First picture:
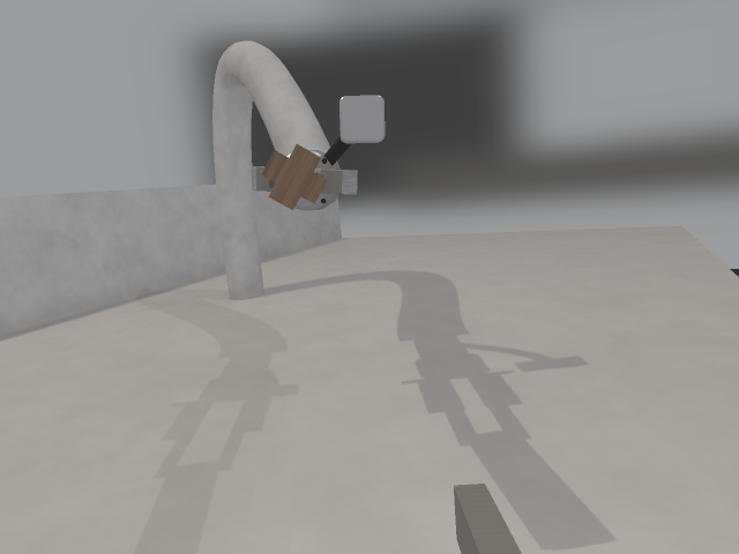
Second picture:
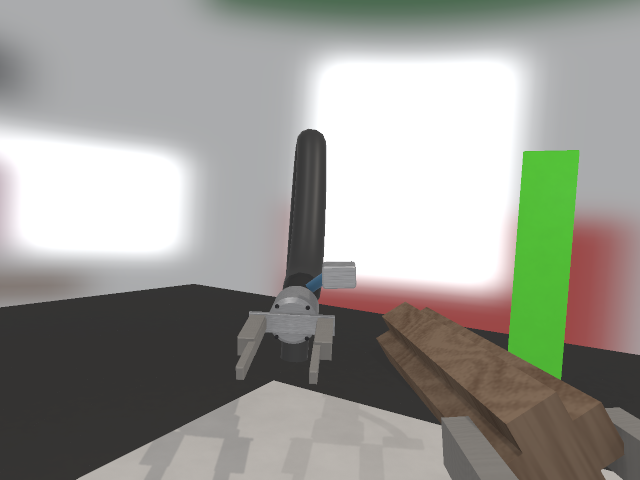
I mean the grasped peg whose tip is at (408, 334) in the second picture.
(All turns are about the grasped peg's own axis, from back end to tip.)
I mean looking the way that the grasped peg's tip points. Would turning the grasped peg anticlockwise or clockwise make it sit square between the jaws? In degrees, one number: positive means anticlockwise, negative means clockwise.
-27
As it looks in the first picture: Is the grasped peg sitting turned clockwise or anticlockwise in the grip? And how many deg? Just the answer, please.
27° clockwise
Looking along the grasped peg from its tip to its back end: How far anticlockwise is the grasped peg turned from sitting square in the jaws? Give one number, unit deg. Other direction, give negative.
-27
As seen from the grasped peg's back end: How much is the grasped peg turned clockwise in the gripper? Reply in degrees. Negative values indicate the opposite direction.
-27
